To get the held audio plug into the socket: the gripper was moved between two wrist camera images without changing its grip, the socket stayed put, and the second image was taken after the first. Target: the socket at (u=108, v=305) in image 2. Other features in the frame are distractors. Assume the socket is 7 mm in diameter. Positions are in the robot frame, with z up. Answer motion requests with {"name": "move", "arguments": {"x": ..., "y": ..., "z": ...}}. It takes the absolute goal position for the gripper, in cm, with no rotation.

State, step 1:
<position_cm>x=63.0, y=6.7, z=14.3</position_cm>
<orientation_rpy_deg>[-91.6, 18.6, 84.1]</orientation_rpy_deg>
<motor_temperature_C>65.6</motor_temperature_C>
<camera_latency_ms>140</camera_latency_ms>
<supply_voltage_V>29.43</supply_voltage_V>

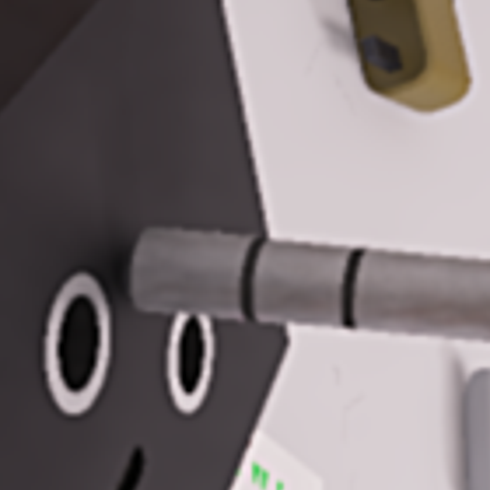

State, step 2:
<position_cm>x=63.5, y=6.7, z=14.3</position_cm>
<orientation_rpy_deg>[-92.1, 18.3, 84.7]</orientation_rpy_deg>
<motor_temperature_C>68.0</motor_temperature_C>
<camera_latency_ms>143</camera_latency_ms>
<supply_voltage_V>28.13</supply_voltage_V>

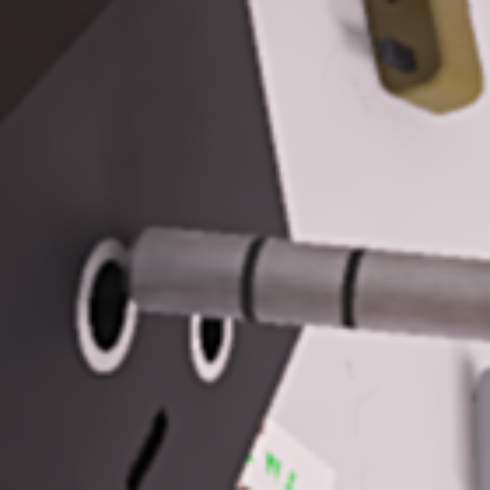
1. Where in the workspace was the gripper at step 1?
x=63.0, y=6.7, z=14.3
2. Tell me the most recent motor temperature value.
68.0 C
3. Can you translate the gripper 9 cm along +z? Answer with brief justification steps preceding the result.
Now at x=63.5, y=6.7, z=14.3
Move by x=0.0, y=0.0, z=9.0
x: 63.5 + 0.0 = 63.5
y: 6.7 + 0.0 = 6.7
z: 14.3 + 9.0 = 23.3
Final answer: {"name": "move", "arguments": {"x": 63.5, "y": 6.7, "z": 23.3}}
